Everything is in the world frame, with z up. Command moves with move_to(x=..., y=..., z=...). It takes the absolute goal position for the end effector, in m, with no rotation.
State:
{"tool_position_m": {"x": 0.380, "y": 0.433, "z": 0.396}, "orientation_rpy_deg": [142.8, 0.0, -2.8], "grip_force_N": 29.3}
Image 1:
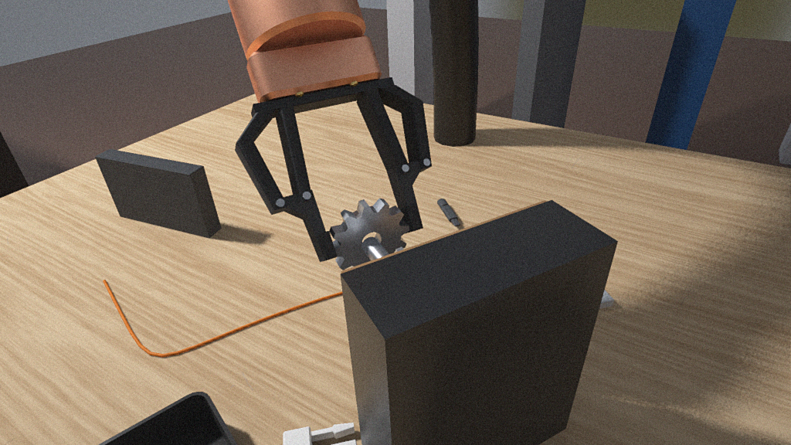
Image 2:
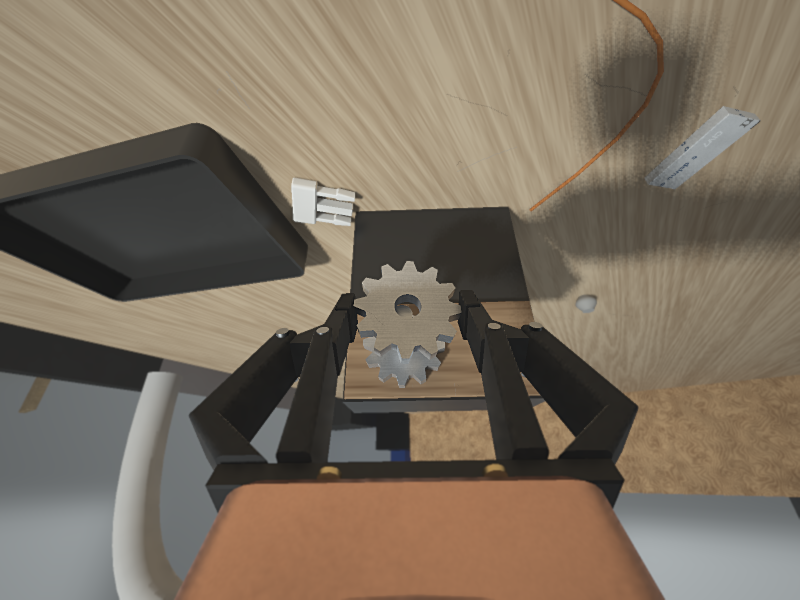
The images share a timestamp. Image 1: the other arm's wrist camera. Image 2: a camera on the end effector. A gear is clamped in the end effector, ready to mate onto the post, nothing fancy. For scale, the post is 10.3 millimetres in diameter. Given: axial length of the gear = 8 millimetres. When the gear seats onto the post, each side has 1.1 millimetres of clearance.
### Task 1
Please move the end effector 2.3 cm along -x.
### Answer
move_to(x=0.357, y=0.433, z=0.396)
